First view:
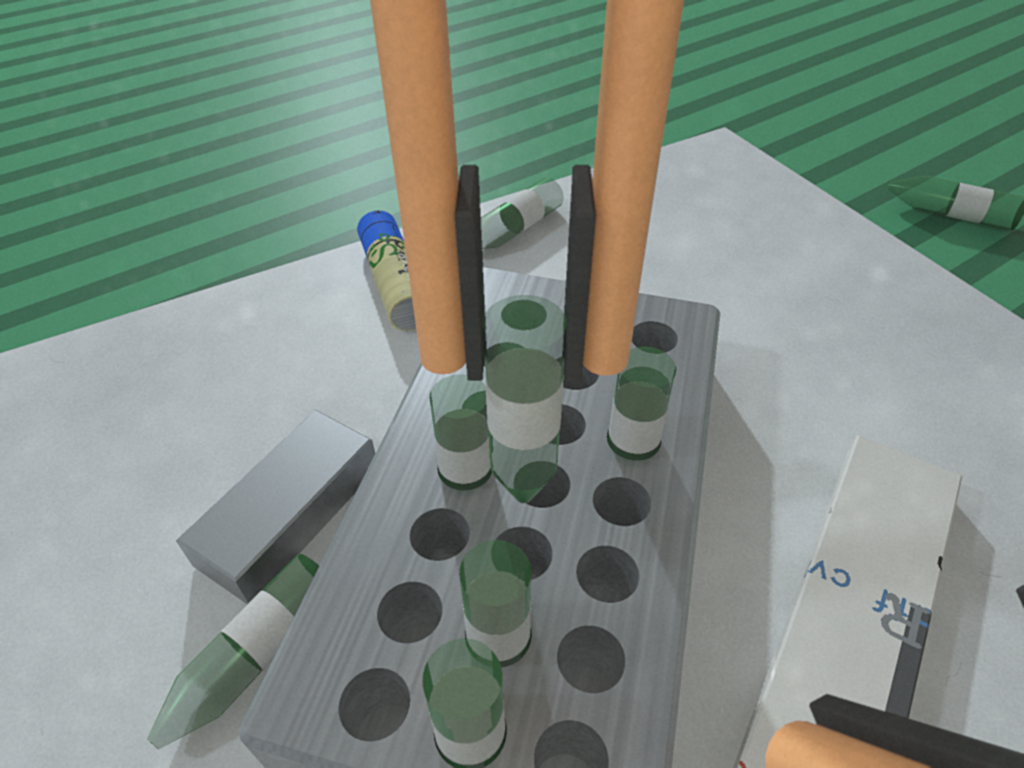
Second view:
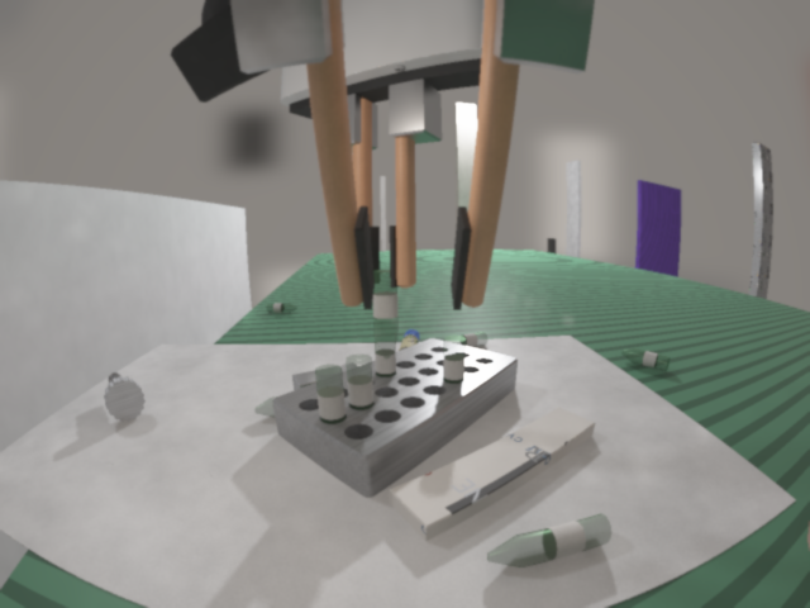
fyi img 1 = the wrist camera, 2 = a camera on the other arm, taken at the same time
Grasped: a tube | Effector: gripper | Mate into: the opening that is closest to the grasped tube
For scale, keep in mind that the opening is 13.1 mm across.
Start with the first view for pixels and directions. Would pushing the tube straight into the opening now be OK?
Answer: Not yet. Move the tube 1.0 mm towards the camera. Then slide it straight in.
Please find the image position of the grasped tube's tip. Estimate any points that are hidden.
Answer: (523, 496)
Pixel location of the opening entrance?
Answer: (521, 553)
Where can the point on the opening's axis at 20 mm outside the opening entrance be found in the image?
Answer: (522, 499)
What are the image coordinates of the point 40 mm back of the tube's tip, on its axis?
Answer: (524, 346)
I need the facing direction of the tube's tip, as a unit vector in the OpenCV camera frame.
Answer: [0.01, 0.68, 0.73]
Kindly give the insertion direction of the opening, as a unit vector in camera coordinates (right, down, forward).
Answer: [0.01, 0.68, 0.73]
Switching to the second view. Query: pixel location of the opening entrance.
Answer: (386, 392)
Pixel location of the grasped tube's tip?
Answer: (386, 357)
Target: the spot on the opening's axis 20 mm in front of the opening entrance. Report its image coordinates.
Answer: (385, 357)
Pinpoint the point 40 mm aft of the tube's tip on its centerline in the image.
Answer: (384, 281)
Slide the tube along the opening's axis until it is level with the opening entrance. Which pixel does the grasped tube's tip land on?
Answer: (388, 391)
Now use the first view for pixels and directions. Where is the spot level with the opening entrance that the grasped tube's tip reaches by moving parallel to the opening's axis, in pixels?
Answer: (523, 548)
